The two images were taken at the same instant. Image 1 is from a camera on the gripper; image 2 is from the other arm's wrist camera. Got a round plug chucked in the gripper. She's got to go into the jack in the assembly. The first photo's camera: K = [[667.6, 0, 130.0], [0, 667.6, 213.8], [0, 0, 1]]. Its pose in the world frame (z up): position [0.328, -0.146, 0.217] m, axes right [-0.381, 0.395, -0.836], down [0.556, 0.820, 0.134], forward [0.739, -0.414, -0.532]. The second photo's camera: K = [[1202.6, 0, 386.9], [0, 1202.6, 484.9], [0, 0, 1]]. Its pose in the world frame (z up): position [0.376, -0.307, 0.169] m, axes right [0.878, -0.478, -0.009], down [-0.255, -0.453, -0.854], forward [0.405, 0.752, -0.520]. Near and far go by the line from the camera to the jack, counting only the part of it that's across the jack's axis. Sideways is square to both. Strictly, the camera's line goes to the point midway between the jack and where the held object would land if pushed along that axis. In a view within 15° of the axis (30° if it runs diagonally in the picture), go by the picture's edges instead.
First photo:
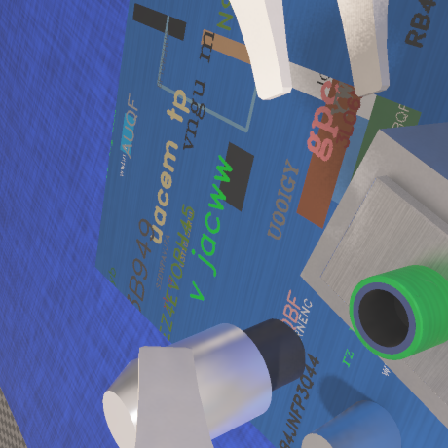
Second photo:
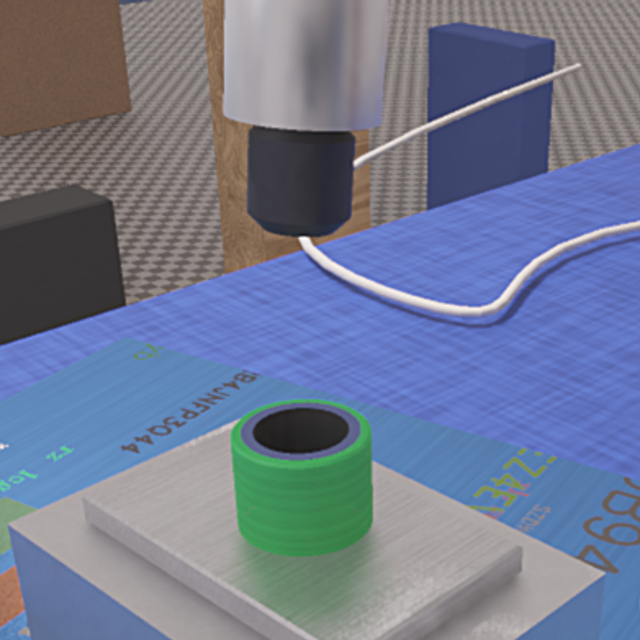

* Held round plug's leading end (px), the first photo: x=289, y=345
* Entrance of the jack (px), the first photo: x=382, y=318
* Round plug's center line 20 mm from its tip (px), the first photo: x=215, y=379
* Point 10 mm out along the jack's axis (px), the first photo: x=355, y=327
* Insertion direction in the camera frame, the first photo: [0.84, -0.13, 0.53]
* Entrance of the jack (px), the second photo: x=301, y=430
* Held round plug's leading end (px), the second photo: x=298, y=228
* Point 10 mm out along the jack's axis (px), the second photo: x=297, y=367
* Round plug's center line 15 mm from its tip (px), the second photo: x=303, y=109
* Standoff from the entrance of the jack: 30.2 mm
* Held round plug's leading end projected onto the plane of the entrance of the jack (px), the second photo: x=308, y=432
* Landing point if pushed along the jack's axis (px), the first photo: x=378, y=315
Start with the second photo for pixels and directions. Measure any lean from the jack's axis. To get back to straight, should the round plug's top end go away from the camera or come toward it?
Toward
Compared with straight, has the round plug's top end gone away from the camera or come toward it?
Away
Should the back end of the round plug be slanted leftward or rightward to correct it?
It should be slanted leftward.
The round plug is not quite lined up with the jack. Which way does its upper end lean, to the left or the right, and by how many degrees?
To the right, 4.9°
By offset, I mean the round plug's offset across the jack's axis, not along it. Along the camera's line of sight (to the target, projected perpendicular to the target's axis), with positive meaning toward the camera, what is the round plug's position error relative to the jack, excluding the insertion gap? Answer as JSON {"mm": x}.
{"mm": 0.6}
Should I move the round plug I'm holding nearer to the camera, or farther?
I should move it farther.
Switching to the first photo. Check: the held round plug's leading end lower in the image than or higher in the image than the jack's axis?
Higher
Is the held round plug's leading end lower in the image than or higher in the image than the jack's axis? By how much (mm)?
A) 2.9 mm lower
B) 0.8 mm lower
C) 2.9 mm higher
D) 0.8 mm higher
D
